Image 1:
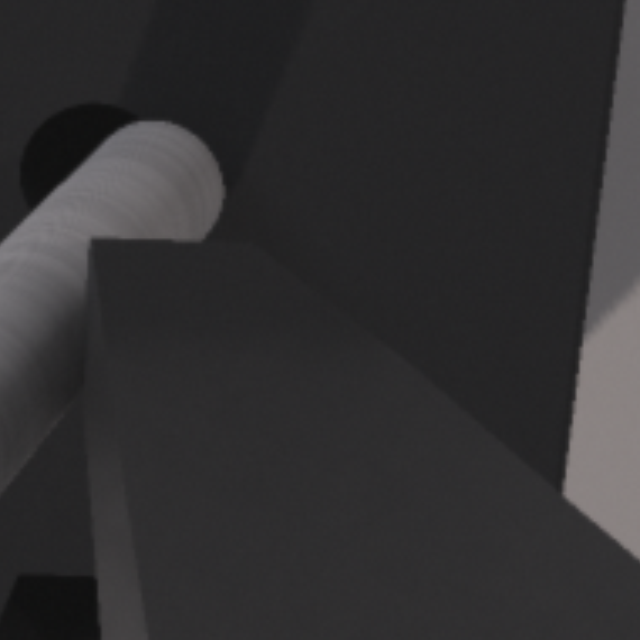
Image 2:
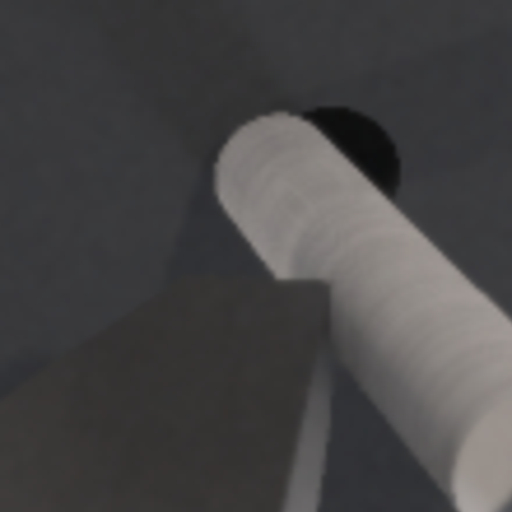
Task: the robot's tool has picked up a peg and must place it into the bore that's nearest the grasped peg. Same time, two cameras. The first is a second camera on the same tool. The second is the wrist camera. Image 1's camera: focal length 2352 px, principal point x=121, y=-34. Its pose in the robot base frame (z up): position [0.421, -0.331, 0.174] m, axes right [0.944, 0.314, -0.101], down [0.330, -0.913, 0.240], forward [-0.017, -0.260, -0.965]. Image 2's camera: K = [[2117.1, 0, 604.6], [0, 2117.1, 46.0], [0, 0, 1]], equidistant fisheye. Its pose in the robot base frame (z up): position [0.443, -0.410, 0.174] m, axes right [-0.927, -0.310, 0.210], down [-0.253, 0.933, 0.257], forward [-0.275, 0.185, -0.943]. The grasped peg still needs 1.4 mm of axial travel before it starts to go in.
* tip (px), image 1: x=157, y=186
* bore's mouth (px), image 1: x=93, y=173
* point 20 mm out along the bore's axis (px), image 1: x=112, y=320
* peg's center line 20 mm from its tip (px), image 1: x=32, y=324
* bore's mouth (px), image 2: x=334, y=170
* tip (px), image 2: x=275, y=174
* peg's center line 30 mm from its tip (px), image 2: x=445, y=367
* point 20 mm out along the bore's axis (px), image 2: x=307, y=292
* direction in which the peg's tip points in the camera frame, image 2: [-0.40, -0.24, 0.88]
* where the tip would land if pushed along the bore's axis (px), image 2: x=277, y=166
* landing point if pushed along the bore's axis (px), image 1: x=155, y=177

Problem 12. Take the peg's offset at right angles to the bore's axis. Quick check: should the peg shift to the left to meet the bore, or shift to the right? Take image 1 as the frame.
It should shift to the left.

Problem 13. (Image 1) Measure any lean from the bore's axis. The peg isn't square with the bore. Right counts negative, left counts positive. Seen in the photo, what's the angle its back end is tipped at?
20°

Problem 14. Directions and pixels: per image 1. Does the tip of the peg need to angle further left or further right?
Further left

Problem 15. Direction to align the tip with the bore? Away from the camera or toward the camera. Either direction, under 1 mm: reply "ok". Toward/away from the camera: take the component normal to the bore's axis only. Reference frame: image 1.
ok

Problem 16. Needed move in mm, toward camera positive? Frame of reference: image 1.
0.8 mm

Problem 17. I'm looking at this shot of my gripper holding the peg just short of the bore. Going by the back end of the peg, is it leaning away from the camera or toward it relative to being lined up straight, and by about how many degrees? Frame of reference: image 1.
Toward the camera, 4°

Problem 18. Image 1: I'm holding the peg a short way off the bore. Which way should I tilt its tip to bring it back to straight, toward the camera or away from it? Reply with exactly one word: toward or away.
toward

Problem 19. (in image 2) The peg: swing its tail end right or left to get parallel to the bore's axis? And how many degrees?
left, 20 degrees

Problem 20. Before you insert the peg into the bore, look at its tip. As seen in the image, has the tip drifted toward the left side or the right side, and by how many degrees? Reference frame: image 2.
The left side, 20 degrees
